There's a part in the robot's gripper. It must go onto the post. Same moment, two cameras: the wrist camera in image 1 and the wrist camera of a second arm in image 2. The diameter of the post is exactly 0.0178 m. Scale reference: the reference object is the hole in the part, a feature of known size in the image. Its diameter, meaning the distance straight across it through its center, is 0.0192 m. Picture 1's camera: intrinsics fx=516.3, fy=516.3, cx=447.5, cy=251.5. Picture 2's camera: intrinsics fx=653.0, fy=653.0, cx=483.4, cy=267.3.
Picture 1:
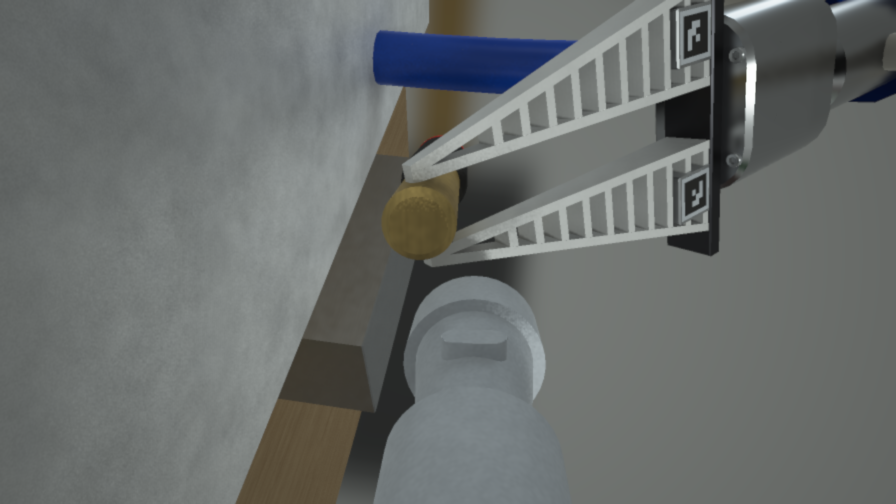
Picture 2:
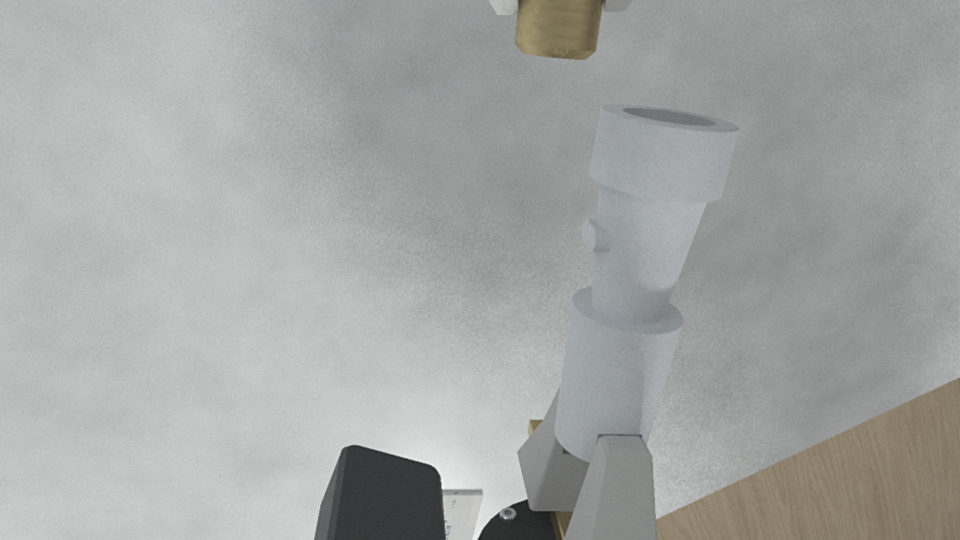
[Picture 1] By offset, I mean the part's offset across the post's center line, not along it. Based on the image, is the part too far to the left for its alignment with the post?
No
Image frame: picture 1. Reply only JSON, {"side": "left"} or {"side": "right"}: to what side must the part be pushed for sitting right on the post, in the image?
{"side": "left"}
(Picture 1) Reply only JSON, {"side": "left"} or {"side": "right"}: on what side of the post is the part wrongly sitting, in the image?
{"side": "right"}
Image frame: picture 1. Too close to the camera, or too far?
Too far.
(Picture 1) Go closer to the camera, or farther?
Closer.
